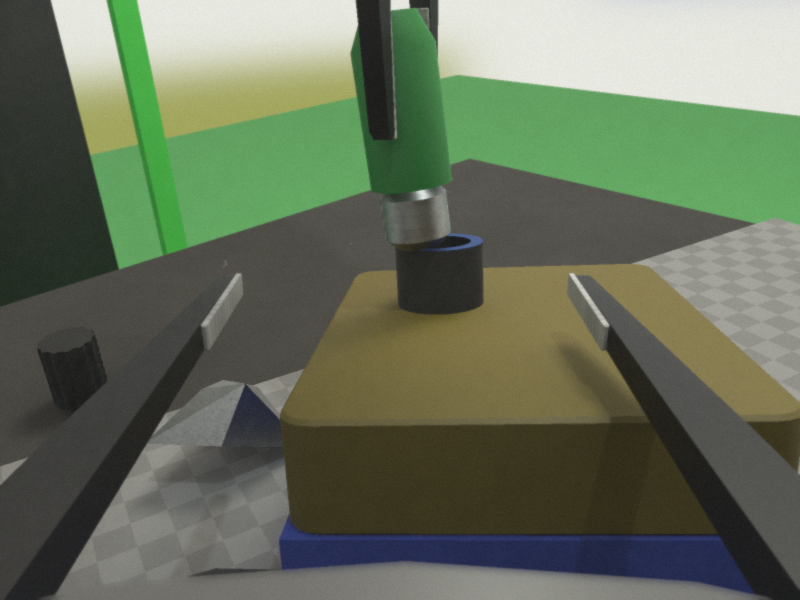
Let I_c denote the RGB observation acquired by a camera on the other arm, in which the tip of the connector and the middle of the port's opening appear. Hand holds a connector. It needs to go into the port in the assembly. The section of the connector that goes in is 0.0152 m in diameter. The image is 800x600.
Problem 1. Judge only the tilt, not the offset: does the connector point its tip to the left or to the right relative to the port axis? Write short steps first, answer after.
Tip at (419, 244)
30 mm back along its center line: (401, 112)
If it were straight, that would be at (414, 110)
The difference has a component of 12.3 px to the left
At about 4.54 px/mm, that's 12.3 / 4.54 = 2.7 mm
Its tail end leans asin(2.7 / 30) = 5° that way, so its tip points to the right
So: Right
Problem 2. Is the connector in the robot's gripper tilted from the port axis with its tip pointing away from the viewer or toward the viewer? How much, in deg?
Away, 3°
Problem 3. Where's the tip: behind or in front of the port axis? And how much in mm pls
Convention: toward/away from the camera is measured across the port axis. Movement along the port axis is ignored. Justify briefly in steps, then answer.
Tip at (419, 244), port at (438, 242)
Gap along the axis ≈ 0.7 mm
Pushed straight in, it lands at (419, 247)
Its miss has a component of 4.5 px toward the viewer
Scale that way ≈ 0.84 px/mm
Offset = 4.5 / 0.84 = 5.4 mm
So: In front, 5.4 mm
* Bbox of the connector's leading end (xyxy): [396, 238, 441, 250]
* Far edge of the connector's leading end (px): (419, 238)
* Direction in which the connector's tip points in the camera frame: [0.14, 0.94, 0.32]
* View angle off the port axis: 79°
